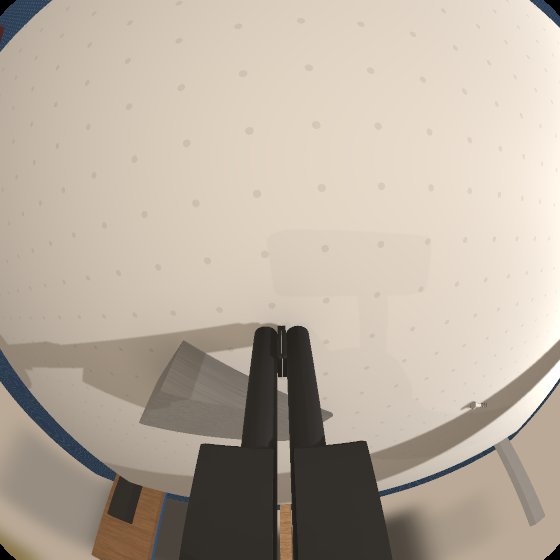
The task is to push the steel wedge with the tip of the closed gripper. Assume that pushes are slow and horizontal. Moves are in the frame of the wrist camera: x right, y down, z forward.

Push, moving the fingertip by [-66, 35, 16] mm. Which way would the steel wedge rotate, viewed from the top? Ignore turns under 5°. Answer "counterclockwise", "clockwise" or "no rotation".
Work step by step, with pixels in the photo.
The push goes from [281, 335] to [174, 379].
In the photo, it goes mostly left.
The center of mass is at [222, 407]. Projected to the push's height, it's at [224, 399].
The push's line passes above the center of mass.
Pushing left, above the center of mass, turns it counterclockwise.
Answer: counterclockwise

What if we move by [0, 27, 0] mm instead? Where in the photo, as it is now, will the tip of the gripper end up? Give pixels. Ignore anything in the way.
[281, 386]
